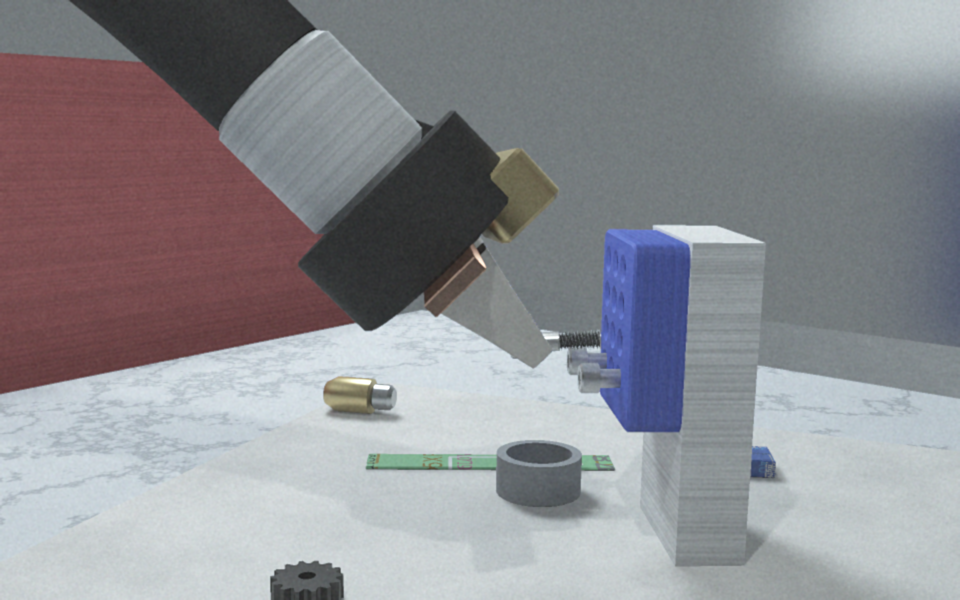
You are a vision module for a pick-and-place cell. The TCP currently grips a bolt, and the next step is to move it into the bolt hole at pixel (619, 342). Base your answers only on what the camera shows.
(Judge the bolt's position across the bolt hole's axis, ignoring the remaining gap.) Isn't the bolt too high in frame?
Yes

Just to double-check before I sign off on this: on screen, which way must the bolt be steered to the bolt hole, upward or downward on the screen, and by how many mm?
Downward, 1 mm

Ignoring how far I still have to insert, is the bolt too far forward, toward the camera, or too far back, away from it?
It's too far forward.

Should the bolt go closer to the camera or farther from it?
Farther

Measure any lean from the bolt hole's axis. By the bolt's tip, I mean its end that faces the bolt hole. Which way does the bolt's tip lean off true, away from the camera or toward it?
Toward

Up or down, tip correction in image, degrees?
Down 3°
